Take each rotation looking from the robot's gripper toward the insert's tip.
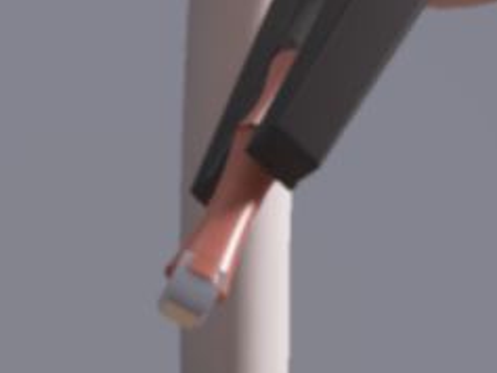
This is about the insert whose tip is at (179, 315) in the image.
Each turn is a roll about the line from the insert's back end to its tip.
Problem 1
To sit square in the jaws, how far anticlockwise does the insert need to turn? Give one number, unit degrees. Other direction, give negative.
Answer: 16
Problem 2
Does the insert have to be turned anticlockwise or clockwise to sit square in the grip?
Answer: anticlockwise
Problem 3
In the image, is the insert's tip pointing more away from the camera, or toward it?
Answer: toward
